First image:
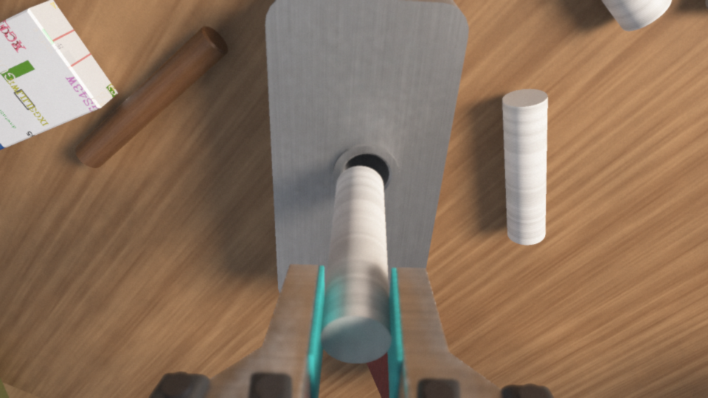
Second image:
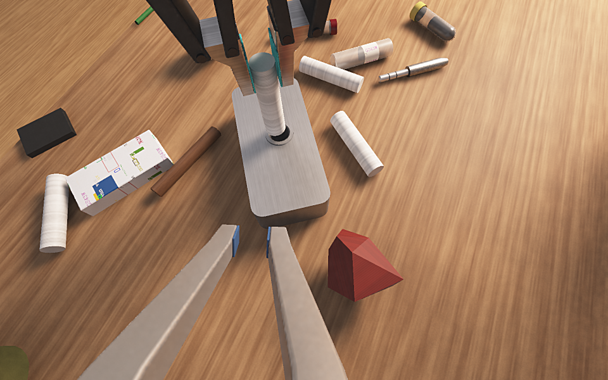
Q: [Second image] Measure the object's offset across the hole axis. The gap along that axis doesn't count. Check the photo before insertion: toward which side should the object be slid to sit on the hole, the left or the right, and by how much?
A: The right, 2 mm
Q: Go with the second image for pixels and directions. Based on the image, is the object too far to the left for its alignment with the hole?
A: Yes
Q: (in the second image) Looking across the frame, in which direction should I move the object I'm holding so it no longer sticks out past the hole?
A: To the right.
